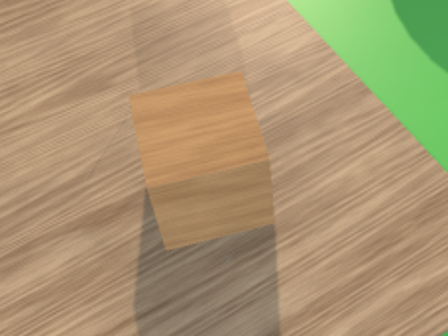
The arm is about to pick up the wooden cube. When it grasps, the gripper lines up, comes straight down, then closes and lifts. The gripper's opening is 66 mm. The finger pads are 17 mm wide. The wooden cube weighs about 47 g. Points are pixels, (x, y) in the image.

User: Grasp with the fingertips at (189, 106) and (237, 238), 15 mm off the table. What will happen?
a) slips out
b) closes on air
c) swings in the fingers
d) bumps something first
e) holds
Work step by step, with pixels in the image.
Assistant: Way in: clear.
The fingers overlap it by 28 mm from their tips.
Width at the pads: 43 mm
Once gripped, the pads press on it head-on.
Weight: about 47 g
Center of mass: (203, 161), 2 mm horizontally from the middle of where it's gripped
The pads can hold that.
Answer: e
